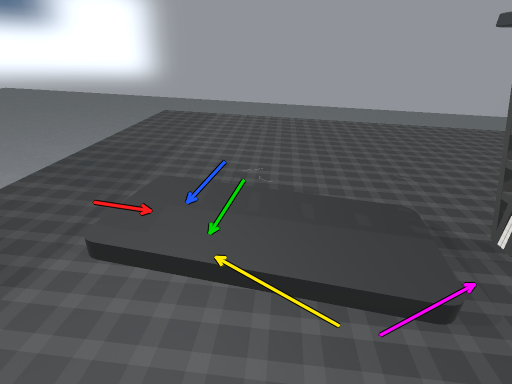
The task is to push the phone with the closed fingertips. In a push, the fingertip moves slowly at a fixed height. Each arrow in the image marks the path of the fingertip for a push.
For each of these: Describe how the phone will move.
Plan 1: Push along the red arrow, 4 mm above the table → It slides along with almost no turn.
